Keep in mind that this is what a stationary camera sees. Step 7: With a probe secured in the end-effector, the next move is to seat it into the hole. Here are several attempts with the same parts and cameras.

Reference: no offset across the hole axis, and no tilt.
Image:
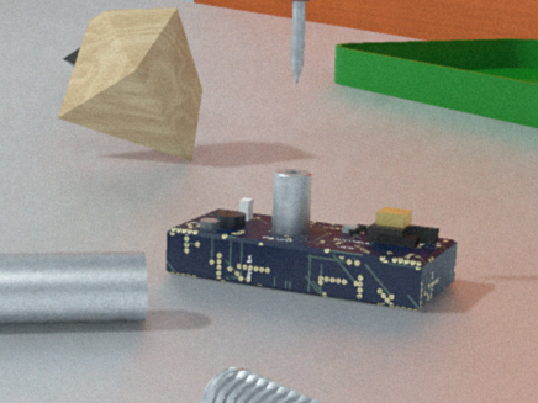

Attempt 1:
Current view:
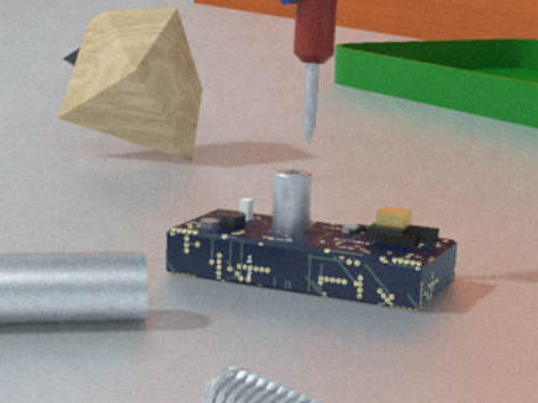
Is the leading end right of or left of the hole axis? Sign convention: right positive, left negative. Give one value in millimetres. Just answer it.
3.4
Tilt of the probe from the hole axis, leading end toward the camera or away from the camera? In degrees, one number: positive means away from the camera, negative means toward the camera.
-3
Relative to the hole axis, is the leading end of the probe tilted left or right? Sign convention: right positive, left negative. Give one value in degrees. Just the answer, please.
-1
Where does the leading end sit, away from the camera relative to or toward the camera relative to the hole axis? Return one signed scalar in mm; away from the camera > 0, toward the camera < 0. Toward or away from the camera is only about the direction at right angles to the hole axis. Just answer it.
0.2
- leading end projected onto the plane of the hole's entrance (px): x=307, y=172

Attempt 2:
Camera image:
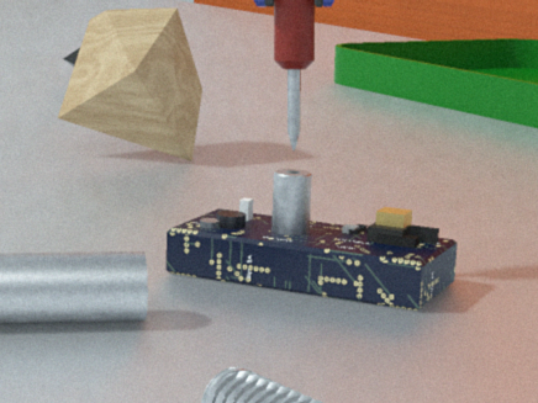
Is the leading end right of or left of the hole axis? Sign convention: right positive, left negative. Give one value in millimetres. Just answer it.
0.0
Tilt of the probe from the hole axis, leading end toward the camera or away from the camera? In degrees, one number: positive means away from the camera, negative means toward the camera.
-5
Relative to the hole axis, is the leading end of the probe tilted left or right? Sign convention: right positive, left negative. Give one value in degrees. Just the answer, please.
2
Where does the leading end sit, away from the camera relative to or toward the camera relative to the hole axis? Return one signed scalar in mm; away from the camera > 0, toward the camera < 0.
1.1
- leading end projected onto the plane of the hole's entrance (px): x=293, y=171

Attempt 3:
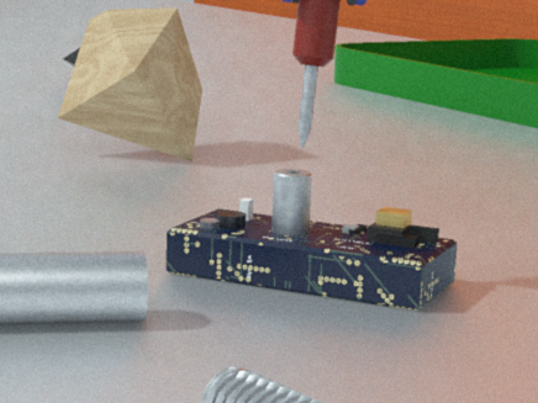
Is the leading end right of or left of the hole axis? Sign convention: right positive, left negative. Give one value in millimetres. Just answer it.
2.0
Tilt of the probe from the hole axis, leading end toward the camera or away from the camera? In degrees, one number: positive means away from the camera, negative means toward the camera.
-6
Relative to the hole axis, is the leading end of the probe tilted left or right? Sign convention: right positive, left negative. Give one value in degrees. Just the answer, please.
-4
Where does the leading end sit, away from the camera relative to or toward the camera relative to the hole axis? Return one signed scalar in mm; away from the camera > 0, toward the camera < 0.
-6.1
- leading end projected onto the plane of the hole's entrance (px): x=301, y=177

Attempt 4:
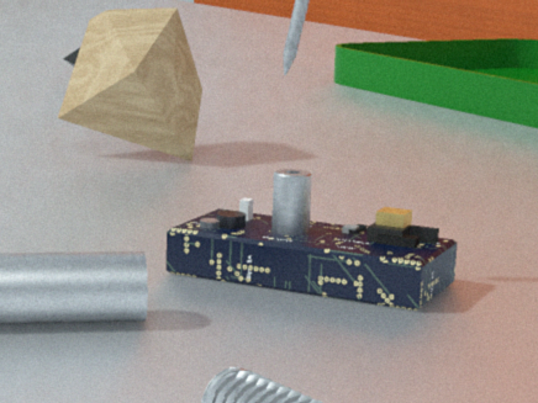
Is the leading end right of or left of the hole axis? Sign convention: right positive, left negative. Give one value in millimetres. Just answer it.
-2.8
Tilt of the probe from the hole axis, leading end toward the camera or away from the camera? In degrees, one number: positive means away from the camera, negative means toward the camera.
2
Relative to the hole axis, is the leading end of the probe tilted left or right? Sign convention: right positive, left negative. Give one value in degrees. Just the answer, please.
-11
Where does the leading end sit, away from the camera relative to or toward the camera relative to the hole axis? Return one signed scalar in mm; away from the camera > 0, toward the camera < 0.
-1.3
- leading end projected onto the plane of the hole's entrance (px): x=281, y=172

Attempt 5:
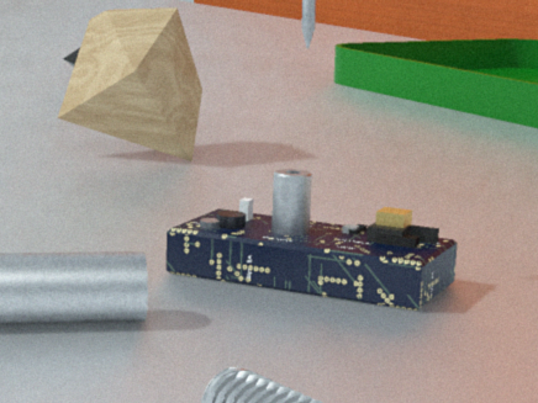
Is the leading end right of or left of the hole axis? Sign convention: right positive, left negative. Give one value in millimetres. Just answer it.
2.3
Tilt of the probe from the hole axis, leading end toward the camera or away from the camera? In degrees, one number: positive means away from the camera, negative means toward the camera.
-1
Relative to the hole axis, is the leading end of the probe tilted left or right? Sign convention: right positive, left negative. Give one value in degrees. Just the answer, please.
0
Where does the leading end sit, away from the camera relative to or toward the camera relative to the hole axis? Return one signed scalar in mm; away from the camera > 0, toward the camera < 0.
0.1
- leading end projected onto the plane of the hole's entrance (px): x=302, y=172

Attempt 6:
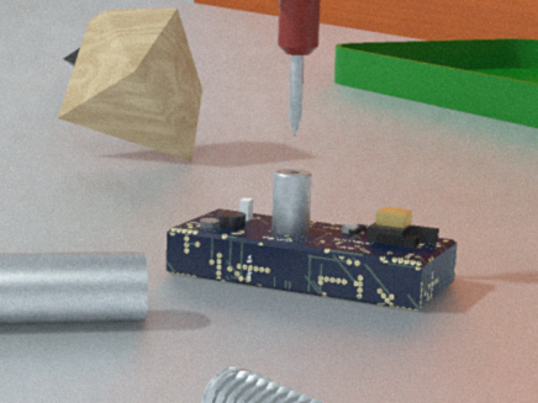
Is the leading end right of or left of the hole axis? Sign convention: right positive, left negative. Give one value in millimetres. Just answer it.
0.1
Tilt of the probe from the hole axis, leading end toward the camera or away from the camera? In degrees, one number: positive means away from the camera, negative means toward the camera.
0
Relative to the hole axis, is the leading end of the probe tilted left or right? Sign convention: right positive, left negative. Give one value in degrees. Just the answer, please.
0
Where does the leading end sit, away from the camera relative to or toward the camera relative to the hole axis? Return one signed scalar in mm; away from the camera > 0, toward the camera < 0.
0.0
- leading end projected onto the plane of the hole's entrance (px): x=293, y=172

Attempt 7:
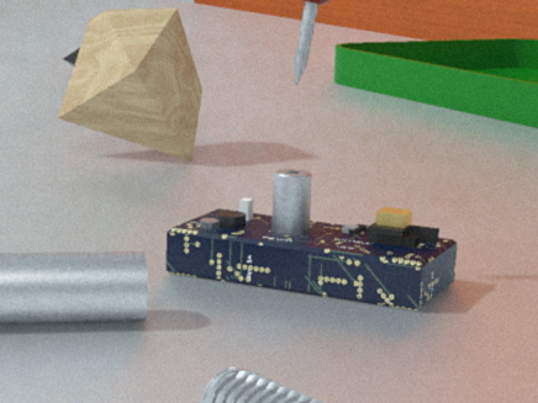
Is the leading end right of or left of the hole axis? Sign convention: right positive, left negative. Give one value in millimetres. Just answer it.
0.1
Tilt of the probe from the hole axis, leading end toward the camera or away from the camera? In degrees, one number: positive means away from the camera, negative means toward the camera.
-4
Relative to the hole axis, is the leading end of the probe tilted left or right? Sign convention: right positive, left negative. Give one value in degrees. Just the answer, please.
-9
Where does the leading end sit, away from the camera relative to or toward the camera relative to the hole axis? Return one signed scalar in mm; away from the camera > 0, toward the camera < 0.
0.1
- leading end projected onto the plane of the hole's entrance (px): x=293, y=172
